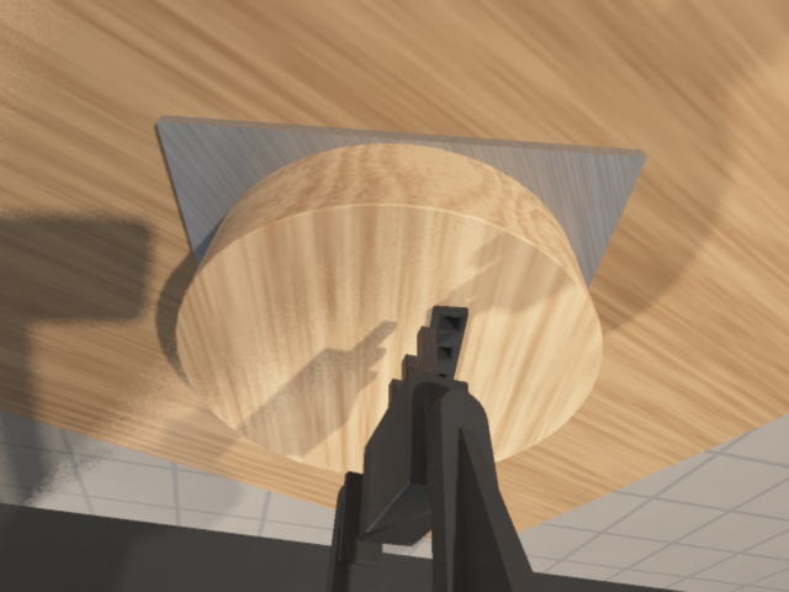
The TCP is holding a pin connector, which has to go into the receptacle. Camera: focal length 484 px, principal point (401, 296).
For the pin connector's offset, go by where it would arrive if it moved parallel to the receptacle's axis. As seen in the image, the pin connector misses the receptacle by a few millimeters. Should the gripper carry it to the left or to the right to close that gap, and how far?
To the right, 8.8 mm
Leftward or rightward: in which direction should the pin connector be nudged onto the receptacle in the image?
Rightward
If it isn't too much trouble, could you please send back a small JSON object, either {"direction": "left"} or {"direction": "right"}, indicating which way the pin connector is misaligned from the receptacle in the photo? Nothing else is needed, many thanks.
{"direction": "left"}
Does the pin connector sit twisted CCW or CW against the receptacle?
It sits twisted 14° CW.
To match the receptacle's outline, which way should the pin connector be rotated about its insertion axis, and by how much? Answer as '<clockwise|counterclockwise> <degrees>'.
counterclockwise 14
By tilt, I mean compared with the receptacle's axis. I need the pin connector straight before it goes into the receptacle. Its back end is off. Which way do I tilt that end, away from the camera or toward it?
Toward the camera.
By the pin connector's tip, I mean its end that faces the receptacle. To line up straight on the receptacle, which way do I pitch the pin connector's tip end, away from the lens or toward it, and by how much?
Away from the lens, 5°
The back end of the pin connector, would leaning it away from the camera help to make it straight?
No
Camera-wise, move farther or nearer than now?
Farther
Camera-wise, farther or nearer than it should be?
Nearer
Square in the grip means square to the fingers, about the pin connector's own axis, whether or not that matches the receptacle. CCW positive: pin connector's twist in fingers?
+10°
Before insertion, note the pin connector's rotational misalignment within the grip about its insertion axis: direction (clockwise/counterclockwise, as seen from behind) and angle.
Counterclockwise, 10°
